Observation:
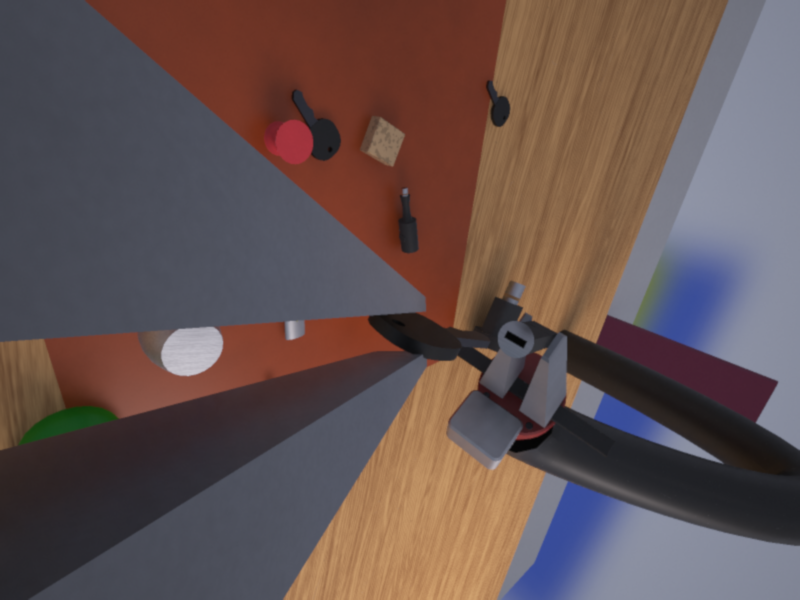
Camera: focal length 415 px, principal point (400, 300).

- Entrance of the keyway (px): (515, 339)
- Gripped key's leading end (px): (484, 339)
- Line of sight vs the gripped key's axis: 33°
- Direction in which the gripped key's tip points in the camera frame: [0.70, 0.13, 0.71]
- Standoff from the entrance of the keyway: 23.4 mm
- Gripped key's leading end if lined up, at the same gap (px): (492, 344)
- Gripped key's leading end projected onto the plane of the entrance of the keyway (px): (508, 335)

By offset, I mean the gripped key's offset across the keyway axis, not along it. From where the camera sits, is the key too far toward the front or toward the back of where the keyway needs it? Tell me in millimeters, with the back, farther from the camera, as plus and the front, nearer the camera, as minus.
+2.5 mm

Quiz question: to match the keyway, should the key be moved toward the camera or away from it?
Toward it

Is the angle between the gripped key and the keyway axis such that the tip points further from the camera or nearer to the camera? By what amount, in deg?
8° nearer

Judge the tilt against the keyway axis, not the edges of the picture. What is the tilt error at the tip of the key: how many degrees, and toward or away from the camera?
8° toward the camera

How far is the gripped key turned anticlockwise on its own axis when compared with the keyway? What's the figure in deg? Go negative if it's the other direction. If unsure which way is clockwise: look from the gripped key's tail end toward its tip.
0

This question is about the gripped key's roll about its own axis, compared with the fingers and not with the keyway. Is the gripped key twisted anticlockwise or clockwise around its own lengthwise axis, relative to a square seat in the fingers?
Clockwise

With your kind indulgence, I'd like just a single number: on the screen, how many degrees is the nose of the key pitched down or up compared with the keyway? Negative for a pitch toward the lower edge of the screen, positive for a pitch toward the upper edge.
-10°
